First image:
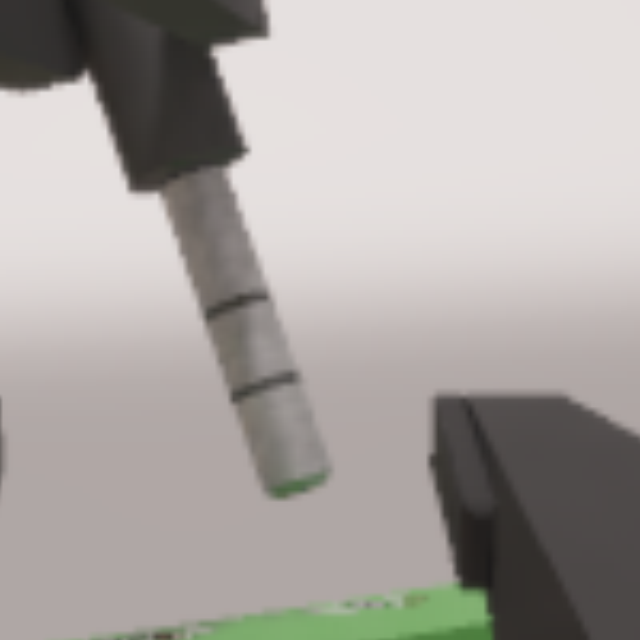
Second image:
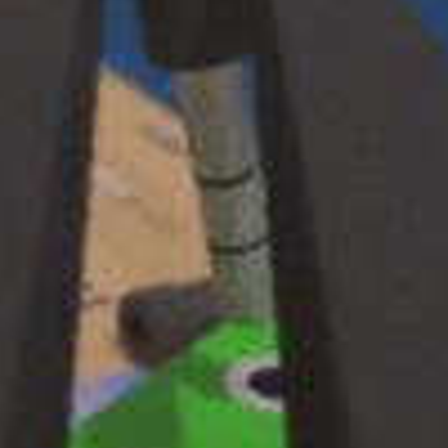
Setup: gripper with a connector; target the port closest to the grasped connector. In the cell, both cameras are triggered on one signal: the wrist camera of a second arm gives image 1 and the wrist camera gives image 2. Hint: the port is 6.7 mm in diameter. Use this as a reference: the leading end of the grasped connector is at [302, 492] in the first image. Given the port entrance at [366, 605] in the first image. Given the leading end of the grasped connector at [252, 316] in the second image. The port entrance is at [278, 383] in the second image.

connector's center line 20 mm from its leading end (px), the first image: [226, 276]
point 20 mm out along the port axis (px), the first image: [342, 379]
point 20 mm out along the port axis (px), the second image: [296, 218]
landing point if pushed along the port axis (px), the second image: [243, 402]
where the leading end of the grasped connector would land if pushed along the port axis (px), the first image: [314, 612]

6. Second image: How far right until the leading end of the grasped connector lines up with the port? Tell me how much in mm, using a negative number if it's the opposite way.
3

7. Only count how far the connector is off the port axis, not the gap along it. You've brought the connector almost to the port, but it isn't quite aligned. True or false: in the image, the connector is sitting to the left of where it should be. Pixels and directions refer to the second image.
True

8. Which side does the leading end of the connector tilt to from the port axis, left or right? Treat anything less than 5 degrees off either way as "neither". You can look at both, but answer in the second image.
right

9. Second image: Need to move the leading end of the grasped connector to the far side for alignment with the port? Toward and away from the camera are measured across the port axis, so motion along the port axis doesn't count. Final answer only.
yes

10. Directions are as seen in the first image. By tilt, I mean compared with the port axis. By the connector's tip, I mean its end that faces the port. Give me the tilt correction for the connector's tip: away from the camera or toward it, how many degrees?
Away from the camera, 3°

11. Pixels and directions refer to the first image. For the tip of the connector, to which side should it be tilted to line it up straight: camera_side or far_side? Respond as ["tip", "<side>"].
["tip", "far_side"]

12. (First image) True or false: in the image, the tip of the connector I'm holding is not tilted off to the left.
True

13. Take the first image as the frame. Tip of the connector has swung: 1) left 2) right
2
